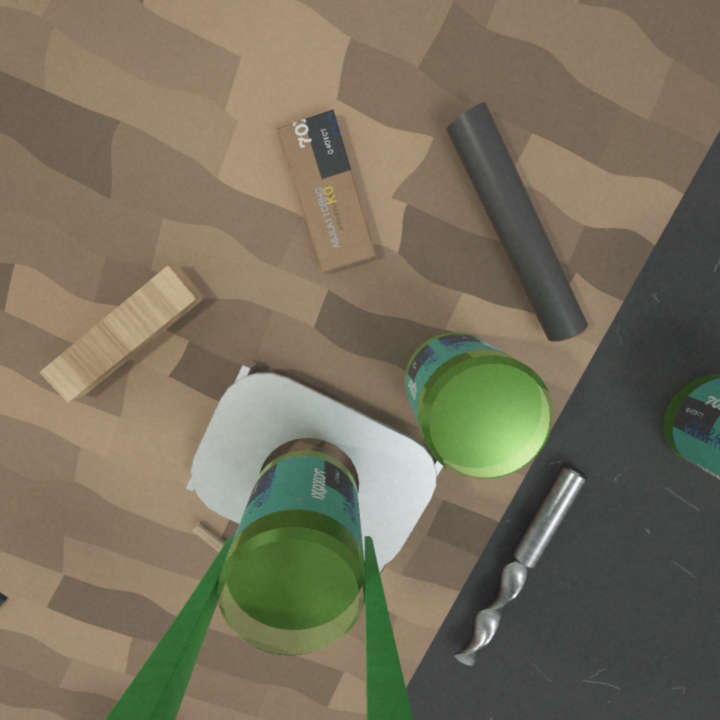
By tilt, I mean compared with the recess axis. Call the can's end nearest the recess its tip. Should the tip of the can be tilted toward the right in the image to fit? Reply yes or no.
yes

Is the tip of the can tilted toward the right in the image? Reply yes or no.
no

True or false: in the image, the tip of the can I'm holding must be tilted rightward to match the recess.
True
